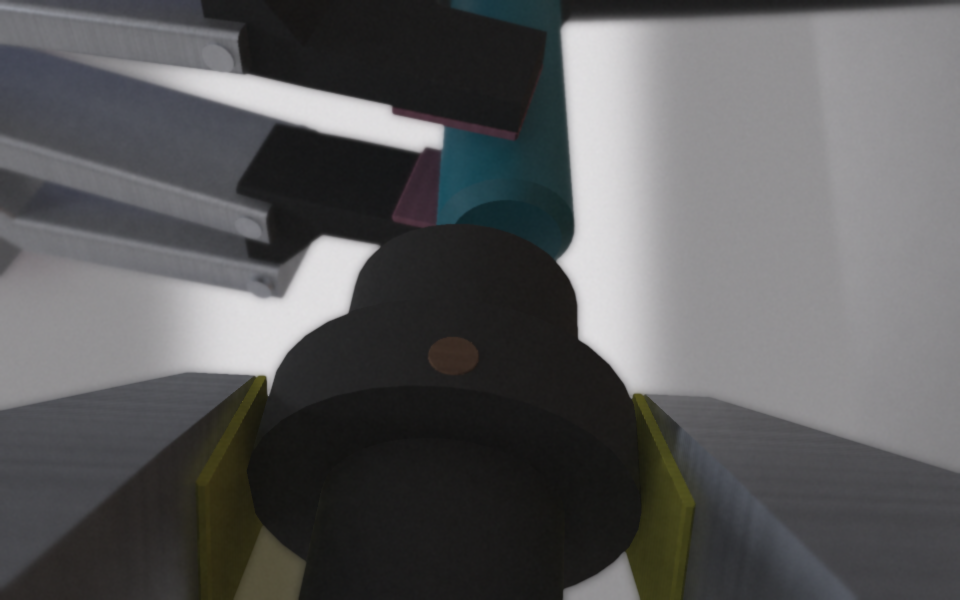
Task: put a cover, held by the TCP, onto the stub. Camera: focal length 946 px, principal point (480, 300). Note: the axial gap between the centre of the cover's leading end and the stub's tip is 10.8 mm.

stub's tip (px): (506, 240)
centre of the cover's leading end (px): (465, 307)
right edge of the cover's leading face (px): (578, 314)
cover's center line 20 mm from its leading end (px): (451, 431)
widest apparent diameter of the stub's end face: 111 px
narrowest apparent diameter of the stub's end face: 77 px
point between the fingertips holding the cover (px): (447, 452)
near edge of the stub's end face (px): (507, 200)
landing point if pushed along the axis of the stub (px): (467, 248)
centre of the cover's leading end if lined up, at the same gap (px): (506, 300)
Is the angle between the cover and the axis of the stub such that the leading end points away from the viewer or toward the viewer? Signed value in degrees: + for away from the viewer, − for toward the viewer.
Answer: 4
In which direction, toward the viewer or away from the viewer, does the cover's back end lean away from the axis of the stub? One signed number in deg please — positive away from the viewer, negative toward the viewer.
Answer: -4
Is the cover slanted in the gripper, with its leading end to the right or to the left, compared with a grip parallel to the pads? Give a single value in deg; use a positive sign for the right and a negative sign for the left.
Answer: 3
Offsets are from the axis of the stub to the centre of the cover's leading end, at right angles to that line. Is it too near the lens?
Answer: No
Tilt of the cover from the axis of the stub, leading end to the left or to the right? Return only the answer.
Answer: right
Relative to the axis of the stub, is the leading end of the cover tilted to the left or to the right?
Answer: right
